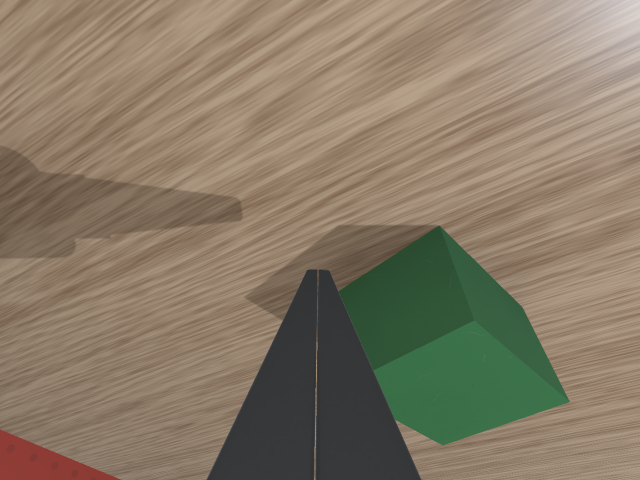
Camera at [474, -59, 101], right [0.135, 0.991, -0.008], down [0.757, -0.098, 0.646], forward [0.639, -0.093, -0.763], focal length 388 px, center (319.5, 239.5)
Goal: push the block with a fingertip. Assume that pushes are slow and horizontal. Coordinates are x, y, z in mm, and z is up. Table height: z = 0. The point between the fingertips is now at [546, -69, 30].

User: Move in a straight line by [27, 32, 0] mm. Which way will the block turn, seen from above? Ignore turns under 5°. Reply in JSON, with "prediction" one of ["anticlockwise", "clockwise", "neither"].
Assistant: {"prediction": "clockwise"}

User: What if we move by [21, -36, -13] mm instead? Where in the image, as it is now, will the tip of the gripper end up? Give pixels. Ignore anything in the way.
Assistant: [217, 301]

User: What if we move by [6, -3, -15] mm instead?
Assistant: [310, 256]
